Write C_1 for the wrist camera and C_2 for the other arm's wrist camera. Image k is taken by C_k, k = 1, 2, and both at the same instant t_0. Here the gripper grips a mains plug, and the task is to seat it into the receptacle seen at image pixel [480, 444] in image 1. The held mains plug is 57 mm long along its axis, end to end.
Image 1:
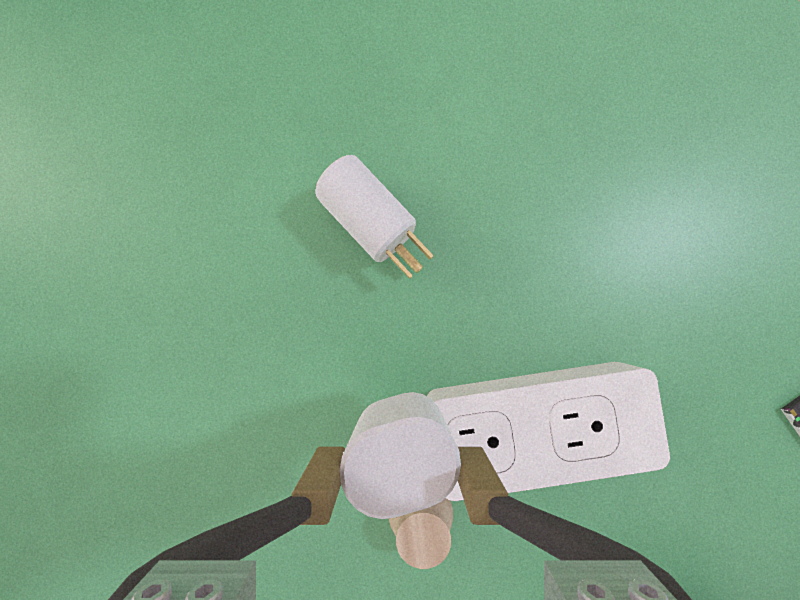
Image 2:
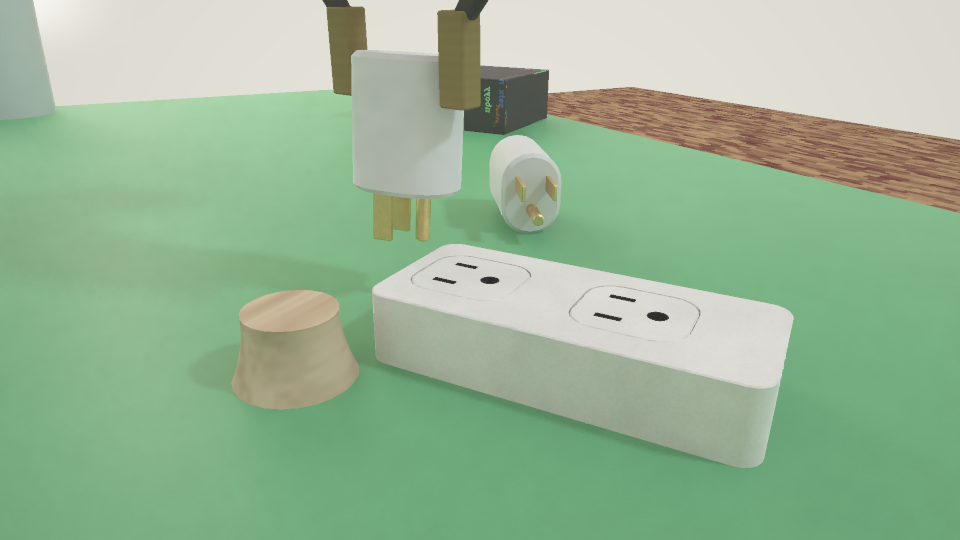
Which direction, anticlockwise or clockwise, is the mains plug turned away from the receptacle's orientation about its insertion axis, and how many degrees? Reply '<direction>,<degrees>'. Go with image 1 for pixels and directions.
anticlockwise,7
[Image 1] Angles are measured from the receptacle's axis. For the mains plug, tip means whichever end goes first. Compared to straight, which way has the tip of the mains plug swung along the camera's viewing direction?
Away from the camera
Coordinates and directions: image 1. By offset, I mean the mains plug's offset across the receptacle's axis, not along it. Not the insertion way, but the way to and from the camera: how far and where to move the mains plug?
23 mm farther from the camera
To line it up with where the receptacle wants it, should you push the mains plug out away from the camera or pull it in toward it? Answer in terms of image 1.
Push out
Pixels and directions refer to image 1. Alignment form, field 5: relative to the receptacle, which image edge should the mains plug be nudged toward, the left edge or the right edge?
Right edge
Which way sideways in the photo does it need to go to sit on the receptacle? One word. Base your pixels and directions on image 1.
right
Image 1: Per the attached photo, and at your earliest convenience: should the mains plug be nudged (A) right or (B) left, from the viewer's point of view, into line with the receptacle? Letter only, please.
A
